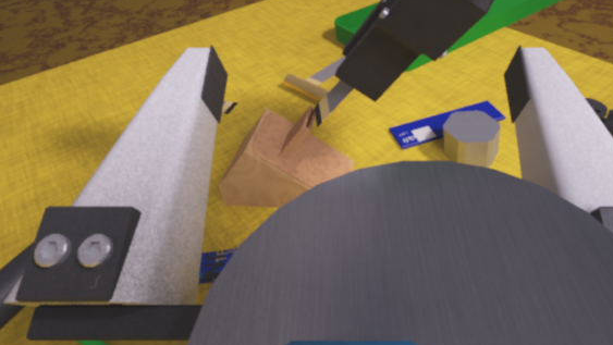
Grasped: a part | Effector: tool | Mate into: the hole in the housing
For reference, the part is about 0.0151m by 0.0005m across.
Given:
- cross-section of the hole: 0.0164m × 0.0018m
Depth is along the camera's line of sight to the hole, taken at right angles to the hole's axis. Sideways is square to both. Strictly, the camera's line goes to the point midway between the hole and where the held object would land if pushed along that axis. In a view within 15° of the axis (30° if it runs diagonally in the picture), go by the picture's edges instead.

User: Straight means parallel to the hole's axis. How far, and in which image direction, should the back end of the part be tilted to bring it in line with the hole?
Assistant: 3° to the left
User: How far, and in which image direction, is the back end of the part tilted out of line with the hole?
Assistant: 3° to the right
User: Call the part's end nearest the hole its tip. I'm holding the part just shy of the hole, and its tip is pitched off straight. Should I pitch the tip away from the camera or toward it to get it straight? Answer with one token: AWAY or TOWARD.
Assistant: AWAY
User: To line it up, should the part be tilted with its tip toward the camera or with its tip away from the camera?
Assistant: Tilt it 8° with its tip away from the camera.
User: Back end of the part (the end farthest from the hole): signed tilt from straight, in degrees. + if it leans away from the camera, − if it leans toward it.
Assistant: 8°
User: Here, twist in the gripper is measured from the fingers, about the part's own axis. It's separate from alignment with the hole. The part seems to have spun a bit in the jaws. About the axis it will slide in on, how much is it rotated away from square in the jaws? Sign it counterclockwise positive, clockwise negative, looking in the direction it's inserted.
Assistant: 16°
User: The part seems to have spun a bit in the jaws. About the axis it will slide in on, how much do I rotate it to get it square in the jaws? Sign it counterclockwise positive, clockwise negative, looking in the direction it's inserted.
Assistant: -16°
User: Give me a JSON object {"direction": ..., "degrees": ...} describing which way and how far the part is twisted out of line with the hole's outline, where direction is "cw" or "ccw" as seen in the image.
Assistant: {"direction": "ccw", "degrees": 16}
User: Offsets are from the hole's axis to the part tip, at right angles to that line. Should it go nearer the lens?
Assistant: No
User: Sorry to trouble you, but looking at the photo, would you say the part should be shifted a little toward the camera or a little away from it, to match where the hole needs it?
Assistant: away
